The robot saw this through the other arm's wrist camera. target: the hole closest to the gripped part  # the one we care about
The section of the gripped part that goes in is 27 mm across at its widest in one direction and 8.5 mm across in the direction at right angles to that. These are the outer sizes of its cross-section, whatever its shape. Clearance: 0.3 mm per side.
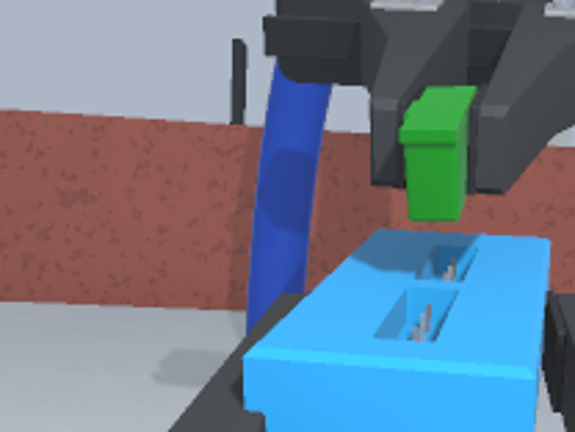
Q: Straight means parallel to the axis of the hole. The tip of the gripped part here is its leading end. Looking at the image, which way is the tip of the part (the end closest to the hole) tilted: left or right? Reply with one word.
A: right

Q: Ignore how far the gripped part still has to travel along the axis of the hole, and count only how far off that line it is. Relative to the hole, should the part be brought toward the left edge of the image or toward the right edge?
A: It should be brought toward the right edge.

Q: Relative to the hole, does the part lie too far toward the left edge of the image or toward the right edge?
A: It lies too far toward the left edge.

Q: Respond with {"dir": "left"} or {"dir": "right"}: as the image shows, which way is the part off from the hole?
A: {"dir": "left"}

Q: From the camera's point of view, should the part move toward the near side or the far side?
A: Toward the far side.

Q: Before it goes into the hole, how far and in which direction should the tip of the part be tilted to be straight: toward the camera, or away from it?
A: 11° toward the camera

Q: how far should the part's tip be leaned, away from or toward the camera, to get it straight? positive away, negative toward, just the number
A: -11°
